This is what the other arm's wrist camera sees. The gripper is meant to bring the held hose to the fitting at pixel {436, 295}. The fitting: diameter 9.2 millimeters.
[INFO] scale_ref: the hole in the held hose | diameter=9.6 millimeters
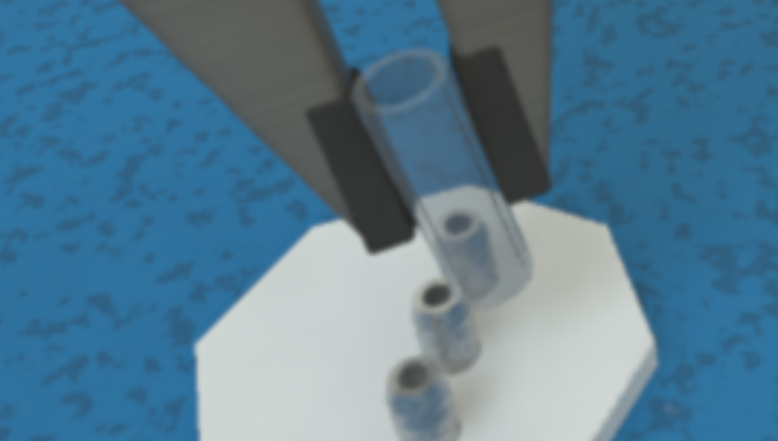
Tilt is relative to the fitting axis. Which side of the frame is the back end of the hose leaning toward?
Left

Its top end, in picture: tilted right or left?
left

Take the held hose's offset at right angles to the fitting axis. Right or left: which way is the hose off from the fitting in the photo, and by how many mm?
Right, 9 mm

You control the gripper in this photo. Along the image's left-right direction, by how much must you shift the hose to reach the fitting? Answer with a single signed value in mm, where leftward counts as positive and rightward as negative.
+9 mm

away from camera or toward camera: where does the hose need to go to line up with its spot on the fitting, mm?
away from camera, 3 mm
